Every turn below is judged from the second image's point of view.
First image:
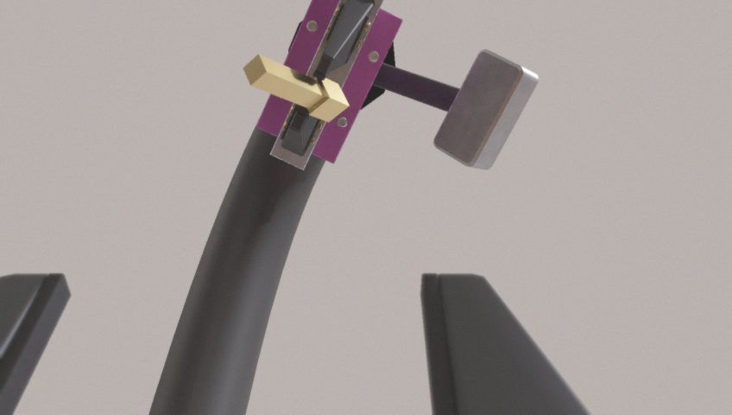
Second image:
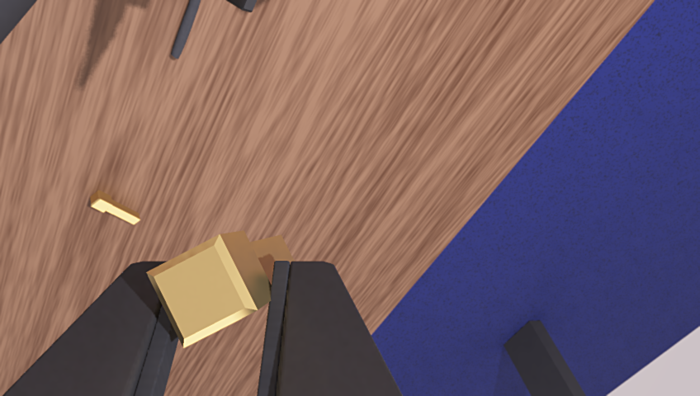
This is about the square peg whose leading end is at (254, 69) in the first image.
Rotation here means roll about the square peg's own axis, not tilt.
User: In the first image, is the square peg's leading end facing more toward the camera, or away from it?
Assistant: Toward
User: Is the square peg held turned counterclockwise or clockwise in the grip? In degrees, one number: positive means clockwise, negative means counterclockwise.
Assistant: -27.2
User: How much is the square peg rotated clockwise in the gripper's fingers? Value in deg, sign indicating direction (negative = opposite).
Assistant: -27.2
